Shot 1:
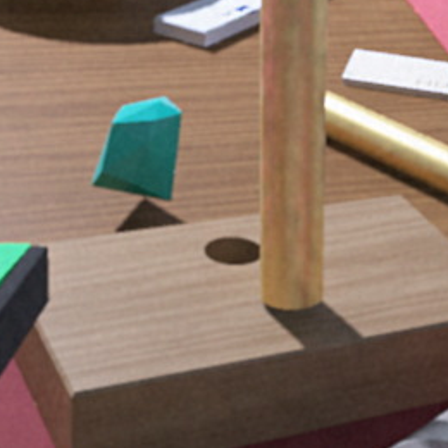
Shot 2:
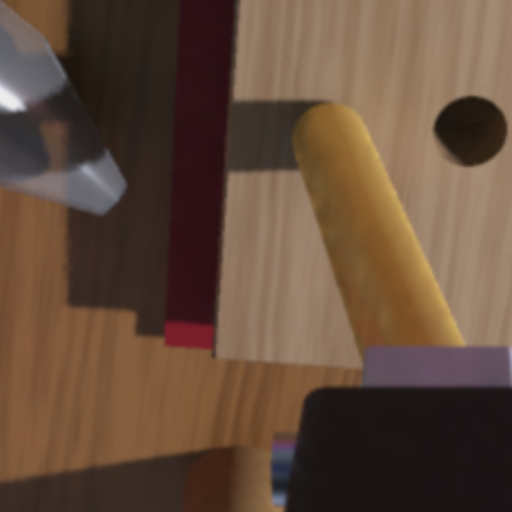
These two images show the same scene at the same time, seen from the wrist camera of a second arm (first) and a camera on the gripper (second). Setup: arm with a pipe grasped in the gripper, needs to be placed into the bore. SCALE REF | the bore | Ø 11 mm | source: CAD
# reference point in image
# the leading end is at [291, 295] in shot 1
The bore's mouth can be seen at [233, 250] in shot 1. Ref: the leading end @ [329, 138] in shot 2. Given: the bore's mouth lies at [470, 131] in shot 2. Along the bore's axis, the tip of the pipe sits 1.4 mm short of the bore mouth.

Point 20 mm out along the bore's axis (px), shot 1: [240, 152]
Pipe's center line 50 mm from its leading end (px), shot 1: [294, 11]
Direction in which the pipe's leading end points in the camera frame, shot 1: [-0.04, 0.94, 0.35]
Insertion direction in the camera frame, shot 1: [-0.11, 0.90, 0.43]
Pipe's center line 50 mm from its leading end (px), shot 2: [394, 306]
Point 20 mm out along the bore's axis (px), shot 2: [488, 189]
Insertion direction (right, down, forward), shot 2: [-0.10, -0.53, 0.84]
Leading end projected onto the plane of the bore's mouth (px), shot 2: [329, 135]
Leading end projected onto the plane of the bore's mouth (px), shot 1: [291, 302]
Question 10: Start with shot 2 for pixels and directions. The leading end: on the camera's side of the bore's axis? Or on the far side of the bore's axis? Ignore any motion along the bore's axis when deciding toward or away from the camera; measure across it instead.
Camera's side
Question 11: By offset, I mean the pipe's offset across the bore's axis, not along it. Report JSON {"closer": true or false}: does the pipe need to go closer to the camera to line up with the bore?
{"closer": false}
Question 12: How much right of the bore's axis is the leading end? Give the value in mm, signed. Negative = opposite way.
-20
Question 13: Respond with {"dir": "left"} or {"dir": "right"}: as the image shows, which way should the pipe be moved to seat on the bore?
{"dir": "right"}
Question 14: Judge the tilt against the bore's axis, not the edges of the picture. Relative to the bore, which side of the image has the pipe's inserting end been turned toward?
Left
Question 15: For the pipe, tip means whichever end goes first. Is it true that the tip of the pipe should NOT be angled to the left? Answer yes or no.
yes
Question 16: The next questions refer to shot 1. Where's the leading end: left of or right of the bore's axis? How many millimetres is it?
Right, 11 mm
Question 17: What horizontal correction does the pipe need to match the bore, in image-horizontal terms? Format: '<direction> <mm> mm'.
left 11 mm
